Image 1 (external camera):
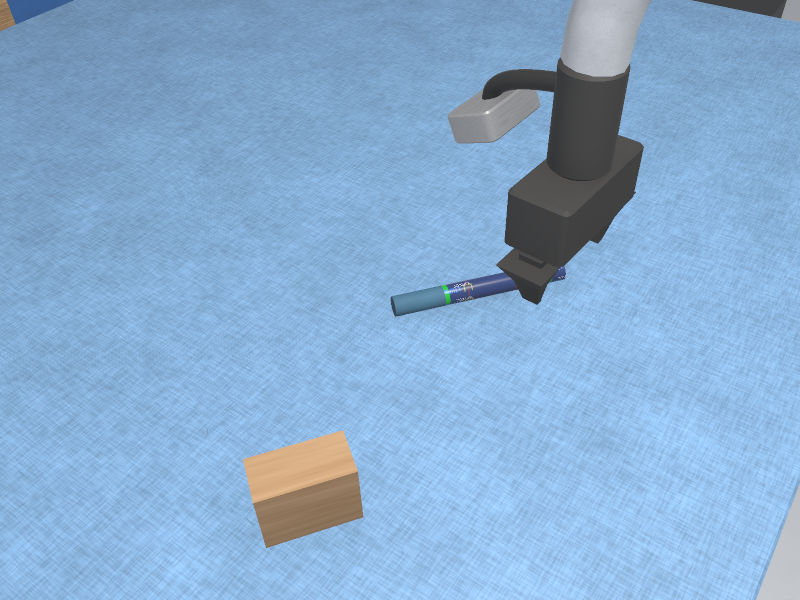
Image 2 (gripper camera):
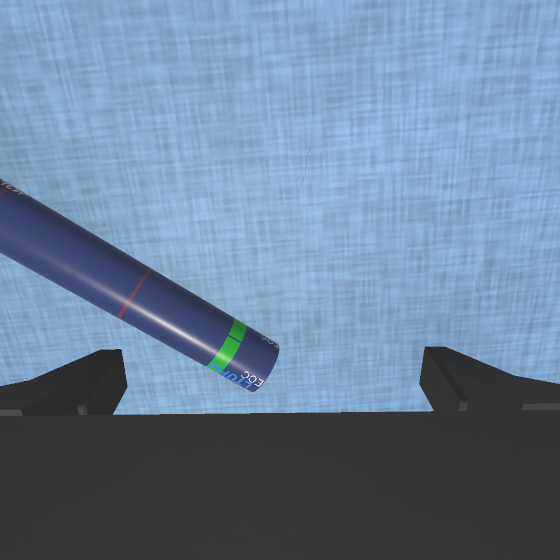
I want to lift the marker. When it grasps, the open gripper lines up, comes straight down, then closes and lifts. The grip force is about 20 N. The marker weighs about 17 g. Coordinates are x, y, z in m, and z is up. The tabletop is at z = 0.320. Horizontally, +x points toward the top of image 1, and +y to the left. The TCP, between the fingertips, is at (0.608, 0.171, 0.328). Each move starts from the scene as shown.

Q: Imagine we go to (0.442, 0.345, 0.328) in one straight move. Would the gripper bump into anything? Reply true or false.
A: true

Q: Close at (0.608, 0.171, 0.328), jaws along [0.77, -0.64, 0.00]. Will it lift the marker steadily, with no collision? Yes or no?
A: No

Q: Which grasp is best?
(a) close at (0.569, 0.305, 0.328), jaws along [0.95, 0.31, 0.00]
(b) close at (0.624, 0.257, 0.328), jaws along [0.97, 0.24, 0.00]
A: (a)

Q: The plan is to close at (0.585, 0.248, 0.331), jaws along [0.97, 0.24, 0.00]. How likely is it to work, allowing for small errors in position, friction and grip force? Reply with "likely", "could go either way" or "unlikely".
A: could go either way

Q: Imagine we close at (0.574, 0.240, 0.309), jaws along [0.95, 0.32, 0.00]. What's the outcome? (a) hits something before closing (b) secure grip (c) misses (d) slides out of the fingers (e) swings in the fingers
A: a

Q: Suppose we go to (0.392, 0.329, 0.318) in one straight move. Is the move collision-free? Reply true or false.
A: false

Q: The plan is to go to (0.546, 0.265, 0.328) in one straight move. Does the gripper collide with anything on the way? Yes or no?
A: Yes
